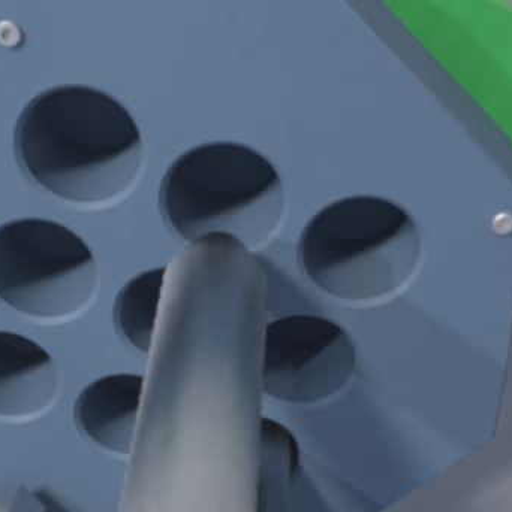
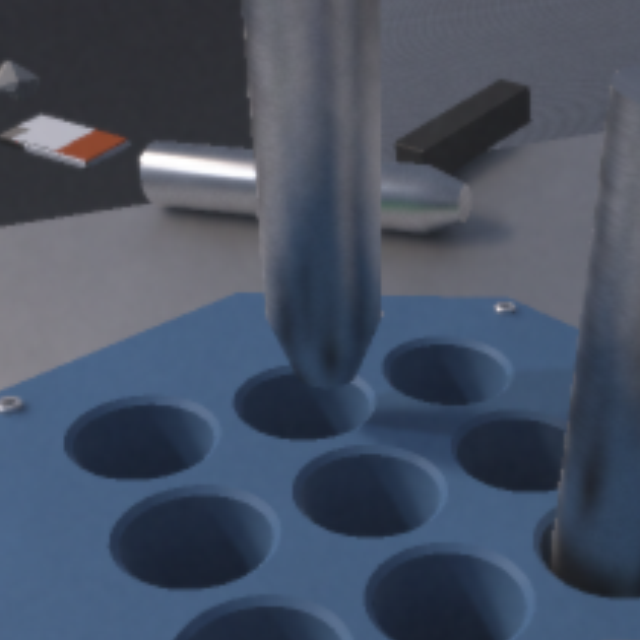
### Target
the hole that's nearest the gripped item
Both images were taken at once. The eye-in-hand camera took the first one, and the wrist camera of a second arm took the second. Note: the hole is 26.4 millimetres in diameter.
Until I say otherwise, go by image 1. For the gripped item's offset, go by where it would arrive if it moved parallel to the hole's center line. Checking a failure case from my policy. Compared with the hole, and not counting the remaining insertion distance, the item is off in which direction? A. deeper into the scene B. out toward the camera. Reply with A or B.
A
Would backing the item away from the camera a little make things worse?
Yes
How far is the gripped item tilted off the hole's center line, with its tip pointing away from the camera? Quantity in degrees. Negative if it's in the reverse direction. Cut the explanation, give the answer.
-1
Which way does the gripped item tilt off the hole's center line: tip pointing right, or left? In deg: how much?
1° right
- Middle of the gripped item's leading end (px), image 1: [219, 256]
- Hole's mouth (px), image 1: [224, 202]
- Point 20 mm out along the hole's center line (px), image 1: [220, 248]
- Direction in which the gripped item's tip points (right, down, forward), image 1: [0.09, -0.64, 0.77]
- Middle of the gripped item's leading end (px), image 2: [326, 370]
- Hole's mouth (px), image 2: [305, 400]
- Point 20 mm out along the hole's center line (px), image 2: [301, 314]
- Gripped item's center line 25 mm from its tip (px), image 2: [322, 256]
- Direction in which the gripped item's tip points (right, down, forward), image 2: [-0.09, 0.77, 0.63]
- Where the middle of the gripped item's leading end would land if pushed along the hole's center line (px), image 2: [327, 415]
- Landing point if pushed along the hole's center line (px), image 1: [221, 232]
